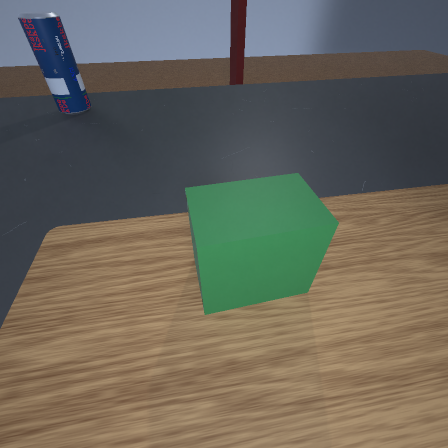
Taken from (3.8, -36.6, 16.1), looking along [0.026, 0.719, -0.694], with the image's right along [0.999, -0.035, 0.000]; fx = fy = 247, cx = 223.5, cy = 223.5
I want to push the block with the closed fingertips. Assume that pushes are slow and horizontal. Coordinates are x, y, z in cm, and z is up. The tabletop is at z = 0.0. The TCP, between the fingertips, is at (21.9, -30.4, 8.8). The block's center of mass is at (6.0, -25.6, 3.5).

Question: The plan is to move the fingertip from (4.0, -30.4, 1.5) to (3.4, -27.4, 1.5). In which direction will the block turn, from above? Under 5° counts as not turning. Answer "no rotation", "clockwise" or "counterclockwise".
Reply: clockwise
